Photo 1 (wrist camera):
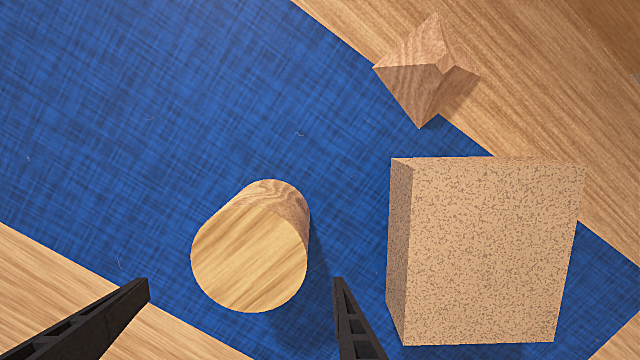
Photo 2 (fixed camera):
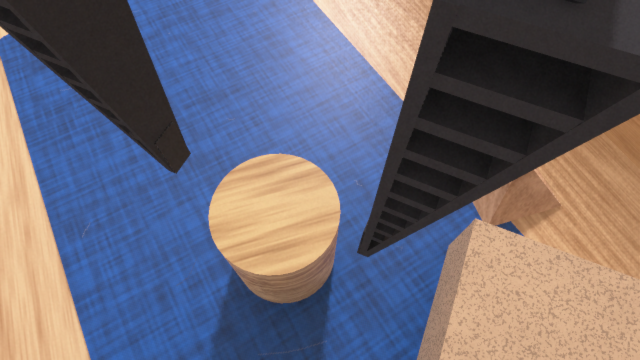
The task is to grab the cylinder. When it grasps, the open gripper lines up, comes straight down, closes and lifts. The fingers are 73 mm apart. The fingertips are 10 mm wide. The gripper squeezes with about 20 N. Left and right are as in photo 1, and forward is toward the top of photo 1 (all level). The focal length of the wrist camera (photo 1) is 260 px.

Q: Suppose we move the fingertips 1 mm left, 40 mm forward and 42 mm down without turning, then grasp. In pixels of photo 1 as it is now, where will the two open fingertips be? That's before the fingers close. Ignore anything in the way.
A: (187, 171) and (325, 172)

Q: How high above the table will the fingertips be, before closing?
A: 32 mm

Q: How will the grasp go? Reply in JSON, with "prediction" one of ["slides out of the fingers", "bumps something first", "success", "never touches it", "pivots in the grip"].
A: {"prediction": "never touches it"}

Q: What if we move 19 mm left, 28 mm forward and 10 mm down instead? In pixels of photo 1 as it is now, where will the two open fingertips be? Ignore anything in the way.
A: (108, 212) and (286, 212)

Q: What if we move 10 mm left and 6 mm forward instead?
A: (121, 275) and (307, 275)

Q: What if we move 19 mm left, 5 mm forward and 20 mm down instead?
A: (133, 253) and (289, 253)

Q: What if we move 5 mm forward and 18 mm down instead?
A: (172, 256) and (330, 255)

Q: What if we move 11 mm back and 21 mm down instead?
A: (179, 282) and (329, 281)

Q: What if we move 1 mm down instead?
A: (150, 287) and (332, 286)

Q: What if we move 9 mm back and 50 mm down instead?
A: (203, 251) and (327, 250)

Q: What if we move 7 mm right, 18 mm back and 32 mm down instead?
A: (203, 281) and (340, 281)
